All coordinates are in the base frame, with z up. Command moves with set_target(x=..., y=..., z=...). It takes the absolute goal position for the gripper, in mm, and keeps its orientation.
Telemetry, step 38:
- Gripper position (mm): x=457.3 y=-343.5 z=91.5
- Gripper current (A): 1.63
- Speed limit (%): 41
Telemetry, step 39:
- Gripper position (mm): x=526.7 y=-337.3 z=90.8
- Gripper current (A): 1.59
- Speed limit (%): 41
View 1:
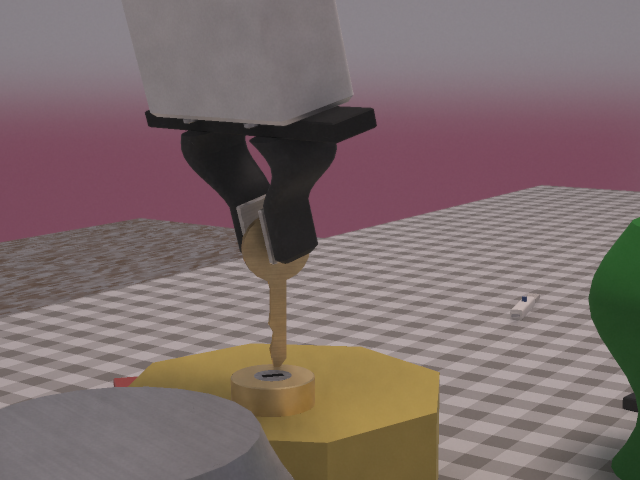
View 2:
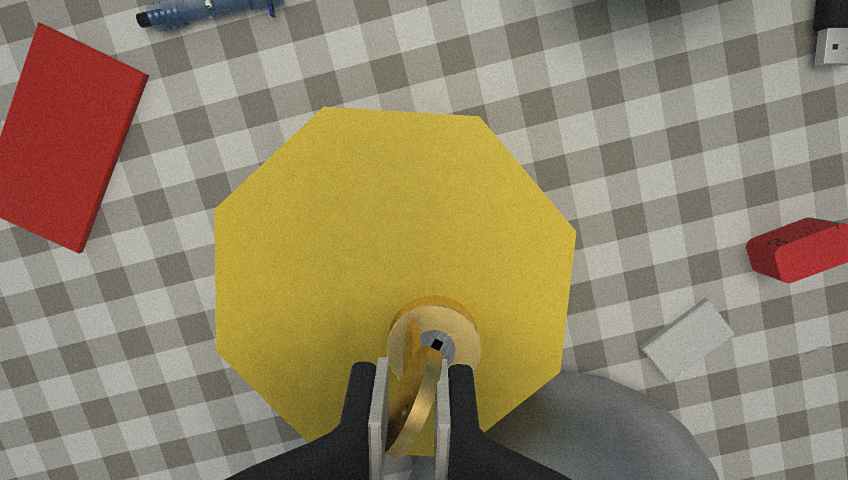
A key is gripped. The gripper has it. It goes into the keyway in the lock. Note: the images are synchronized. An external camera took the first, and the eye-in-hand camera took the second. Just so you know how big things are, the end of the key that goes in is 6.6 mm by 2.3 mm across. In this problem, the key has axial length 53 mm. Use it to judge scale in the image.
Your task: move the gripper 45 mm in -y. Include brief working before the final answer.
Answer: Now at x=526.7 y=-337.3 z=90.8
Move by x=0.0 y=-45.0 z=0.0
x: 526.7 + 0.0 = 526.7
y: -337.3 - 45.0 = -382.3
z: 90.8 + 0.0 = 90.8
Answer: set_target(x=526.7, y=-382.3, z=90.8)
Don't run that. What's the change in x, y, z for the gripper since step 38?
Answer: x=69.4 y=6.2 z=-0.7
